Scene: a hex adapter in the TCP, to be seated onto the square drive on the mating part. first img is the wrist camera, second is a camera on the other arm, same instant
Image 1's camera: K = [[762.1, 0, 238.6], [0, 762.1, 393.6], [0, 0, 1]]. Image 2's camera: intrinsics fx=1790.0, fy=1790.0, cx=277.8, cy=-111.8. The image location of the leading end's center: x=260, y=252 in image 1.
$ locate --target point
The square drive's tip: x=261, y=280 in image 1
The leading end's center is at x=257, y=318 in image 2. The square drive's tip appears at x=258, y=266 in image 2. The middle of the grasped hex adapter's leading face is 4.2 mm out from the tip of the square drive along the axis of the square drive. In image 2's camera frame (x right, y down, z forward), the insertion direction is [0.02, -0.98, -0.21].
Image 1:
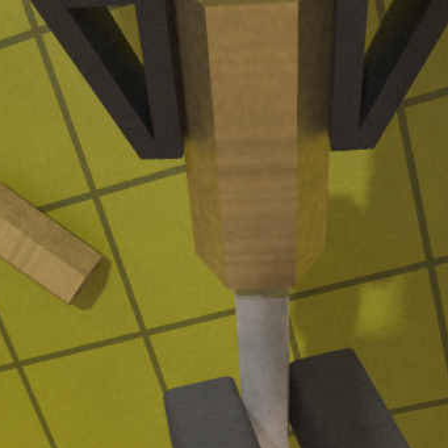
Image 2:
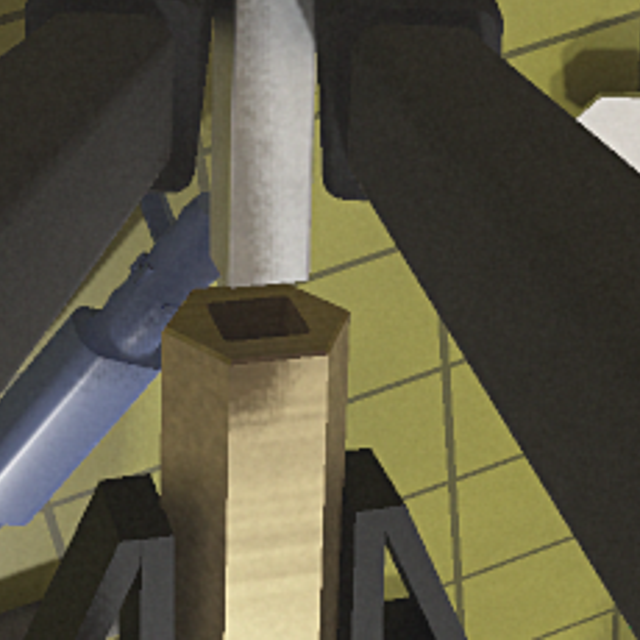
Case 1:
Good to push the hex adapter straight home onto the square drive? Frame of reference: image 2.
Yes. It's lined up and straight, so push it straight on.
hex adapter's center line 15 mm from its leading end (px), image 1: x=255, y=132
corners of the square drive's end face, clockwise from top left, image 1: x=234, y=264, x=286, y=262, x=289, y=297, x=234, y=299
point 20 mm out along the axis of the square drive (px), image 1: x=255, y=125
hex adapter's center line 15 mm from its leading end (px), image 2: x=253, y=496
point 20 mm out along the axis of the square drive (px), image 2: x=253, y=505
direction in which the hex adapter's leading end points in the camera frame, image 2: [0.02, -0.98, -0.21]
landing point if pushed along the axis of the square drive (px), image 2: x=258, y=266
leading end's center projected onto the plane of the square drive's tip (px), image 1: x=261, y=280
